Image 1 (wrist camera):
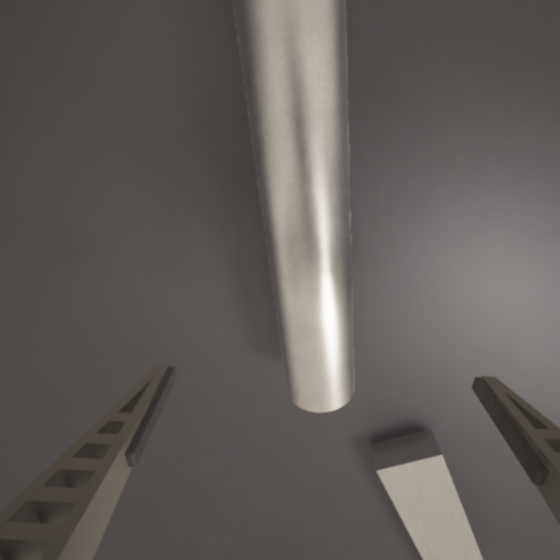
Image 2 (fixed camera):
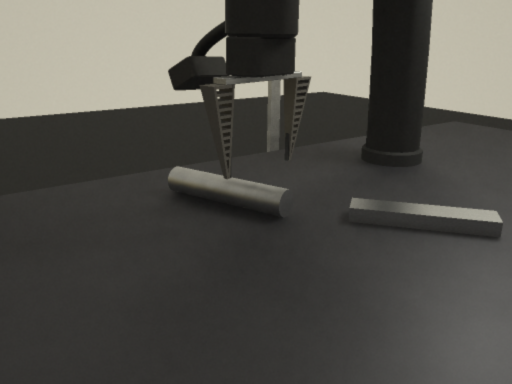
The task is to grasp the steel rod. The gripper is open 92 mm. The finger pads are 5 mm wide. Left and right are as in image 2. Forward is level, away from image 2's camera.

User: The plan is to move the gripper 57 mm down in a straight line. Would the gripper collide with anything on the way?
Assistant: Yes
